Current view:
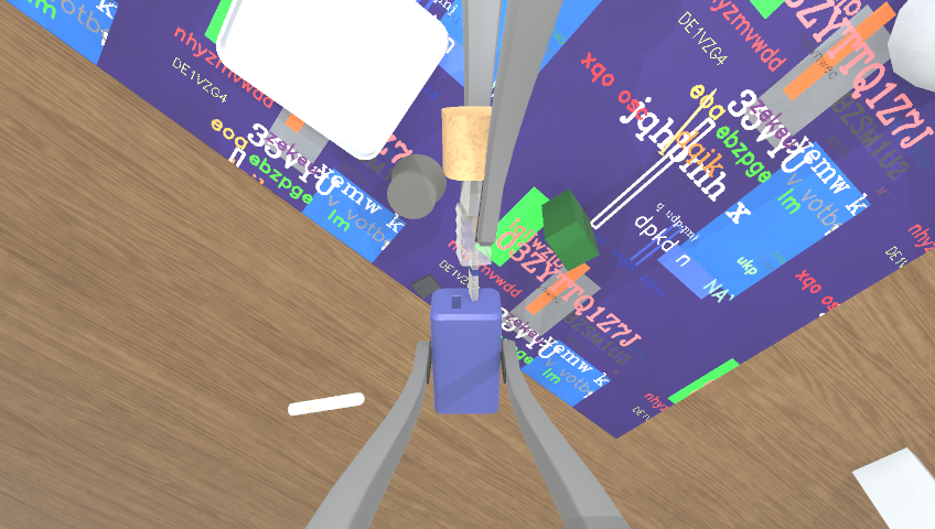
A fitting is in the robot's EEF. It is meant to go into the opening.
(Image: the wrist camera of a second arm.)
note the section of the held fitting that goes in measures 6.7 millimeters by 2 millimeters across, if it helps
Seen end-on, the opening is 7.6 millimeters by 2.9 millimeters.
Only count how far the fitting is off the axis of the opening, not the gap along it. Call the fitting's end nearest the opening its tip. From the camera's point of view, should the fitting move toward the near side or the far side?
Toward the near side.

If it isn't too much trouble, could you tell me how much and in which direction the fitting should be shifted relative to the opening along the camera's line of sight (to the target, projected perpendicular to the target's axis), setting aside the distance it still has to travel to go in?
2.9 mm toward the camera

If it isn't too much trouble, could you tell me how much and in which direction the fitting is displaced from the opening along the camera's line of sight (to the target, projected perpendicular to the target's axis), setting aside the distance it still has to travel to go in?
2.9 mm away from the camera

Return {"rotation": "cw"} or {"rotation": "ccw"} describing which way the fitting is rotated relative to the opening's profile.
{"rotation": "ccw"}

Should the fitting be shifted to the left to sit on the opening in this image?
Yes

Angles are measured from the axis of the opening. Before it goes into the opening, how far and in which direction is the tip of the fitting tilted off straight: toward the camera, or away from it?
3° toward the camera

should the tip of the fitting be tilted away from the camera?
yes
